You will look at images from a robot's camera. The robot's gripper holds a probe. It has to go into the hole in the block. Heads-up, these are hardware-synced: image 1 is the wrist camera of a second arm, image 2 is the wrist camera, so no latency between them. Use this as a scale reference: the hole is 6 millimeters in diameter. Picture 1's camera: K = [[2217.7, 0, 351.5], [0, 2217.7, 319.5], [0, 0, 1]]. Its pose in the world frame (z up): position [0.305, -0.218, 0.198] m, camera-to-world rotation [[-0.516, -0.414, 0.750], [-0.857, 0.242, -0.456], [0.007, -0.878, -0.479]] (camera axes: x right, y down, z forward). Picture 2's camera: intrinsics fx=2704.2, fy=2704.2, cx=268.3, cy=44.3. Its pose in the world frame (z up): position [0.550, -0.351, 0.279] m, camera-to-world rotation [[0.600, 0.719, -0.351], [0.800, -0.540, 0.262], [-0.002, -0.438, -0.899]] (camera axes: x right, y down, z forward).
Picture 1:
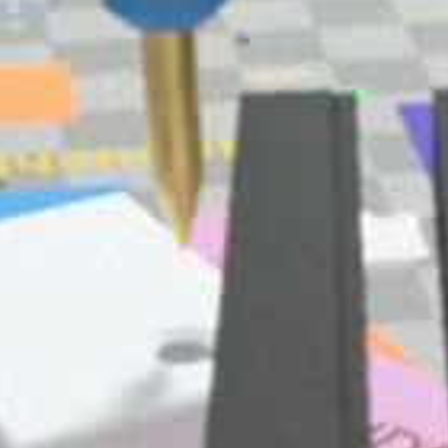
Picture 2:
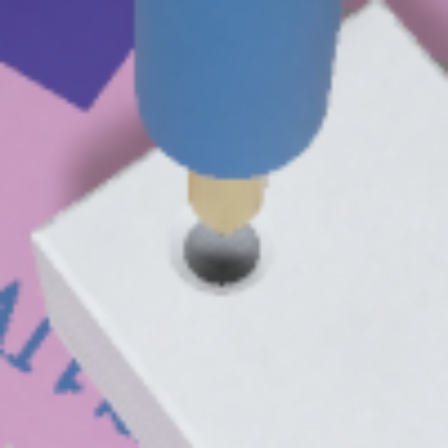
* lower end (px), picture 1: [182, 250]
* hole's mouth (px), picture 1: [183, 344]
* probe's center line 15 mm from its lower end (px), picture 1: [173, 114]
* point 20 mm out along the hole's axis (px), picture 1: [177, 169]
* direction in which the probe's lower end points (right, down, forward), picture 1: [0.03, 0.90, 0.44]
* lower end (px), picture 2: [223, 232]
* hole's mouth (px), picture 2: [221, 243]
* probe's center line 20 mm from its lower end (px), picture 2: [230, 129]
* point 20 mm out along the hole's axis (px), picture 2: [216, 138]
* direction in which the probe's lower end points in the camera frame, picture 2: [-0.04, 0.41, 0.91]
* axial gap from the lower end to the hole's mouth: 9.5 mm
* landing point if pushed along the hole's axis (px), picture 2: [225, 278]
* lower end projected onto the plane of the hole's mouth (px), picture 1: [185, 330]
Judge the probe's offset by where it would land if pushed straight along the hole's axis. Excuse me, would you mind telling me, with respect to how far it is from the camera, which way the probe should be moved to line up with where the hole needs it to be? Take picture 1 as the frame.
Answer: Nearer the camera
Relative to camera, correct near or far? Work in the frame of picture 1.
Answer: Near
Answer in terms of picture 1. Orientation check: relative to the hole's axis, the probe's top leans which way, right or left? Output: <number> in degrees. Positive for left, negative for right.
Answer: 2
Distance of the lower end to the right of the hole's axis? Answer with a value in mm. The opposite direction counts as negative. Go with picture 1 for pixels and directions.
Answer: 0.2
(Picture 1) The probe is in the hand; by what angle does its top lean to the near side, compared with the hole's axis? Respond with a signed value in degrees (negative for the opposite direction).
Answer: -2
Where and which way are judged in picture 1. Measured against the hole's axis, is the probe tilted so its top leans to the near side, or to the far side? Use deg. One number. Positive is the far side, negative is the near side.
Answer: 2
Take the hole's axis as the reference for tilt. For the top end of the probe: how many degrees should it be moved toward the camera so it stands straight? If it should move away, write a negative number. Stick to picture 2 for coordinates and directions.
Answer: -2°
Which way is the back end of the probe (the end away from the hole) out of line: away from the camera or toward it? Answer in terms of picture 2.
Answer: Toward it
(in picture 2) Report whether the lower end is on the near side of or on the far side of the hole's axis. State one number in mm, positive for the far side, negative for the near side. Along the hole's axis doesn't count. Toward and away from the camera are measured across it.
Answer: -2.9
